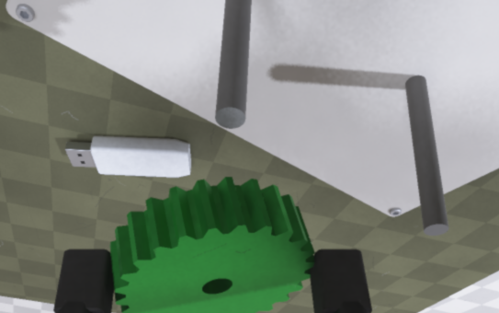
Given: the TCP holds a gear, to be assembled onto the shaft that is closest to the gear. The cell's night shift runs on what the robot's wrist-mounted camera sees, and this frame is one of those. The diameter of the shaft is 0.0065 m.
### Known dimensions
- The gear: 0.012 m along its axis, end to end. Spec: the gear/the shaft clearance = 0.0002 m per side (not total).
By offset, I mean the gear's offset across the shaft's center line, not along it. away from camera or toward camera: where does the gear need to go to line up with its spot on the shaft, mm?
toward camera, 19 mm

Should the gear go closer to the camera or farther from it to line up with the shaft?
Closer

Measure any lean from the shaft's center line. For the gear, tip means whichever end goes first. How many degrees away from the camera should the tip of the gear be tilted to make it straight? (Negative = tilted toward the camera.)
-6°

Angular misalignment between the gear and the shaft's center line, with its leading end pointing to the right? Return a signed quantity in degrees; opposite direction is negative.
-15

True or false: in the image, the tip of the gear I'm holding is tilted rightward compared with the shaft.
False

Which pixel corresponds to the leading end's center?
(207,242)

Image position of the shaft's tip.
(230,118)

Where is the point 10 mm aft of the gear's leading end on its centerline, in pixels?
(215,279)

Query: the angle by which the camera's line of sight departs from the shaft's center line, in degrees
48

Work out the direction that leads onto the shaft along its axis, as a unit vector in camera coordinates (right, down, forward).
[0.07, -0.90, 0.43]

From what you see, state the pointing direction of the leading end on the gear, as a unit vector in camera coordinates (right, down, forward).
[-0.19, -0.84, 0.50]

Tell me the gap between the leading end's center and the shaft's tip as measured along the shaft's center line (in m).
0.020

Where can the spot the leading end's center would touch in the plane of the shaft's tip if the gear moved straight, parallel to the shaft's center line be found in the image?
(213,170)
